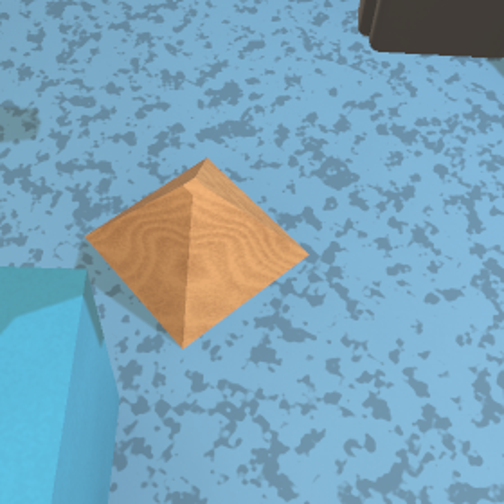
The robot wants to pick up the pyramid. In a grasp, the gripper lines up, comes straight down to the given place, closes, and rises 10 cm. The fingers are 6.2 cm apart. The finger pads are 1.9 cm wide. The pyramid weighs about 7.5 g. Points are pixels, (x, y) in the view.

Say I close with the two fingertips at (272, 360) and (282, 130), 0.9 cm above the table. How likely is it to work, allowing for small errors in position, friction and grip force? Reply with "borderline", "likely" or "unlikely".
unlikely
